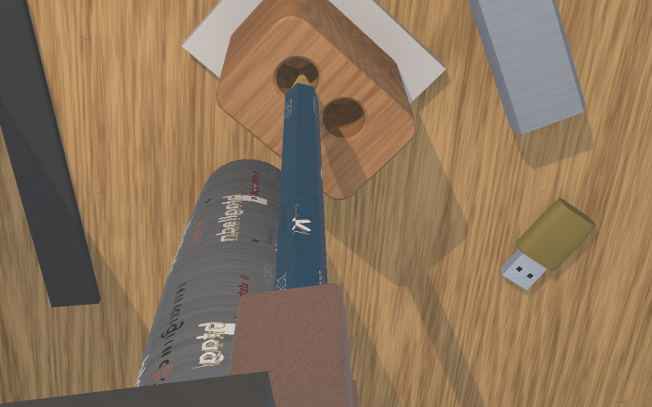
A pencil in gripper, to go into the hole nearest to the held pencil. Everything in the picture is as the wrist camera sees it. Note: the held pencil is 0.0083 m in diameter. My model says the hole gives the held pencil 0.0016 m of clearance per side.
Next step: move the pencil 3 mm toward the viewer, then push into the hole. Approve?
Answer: Not yet. That move goes the wrong way. Shift the pencil 3 mm away from the viewer. Then push it straight in.
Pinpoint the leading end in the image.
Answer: [302, 73]
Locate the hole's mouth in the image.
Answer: [297, 79]
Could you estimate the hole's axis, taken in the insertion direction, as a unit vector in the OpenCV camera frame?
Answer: [0.00, -0.43, 0.90]
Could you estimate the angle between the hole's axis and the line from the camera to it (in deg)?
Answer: 20°
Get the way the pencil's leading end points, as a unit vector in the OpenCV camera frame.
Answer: [0.00, -0.43, 0.90]
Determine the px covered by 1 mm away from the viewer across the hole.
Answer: 3.6
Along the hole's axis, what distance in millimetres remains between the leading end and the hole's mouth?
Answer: 3 mm
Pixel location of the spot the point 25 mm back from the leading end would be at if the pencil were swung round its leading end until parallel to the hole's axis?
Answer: [301, 109]
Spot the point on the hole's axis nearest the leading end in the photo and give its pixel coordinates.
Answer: [297, 84]
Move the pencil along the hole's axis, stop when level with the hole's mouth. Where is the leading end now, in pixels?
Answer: [302, 69]
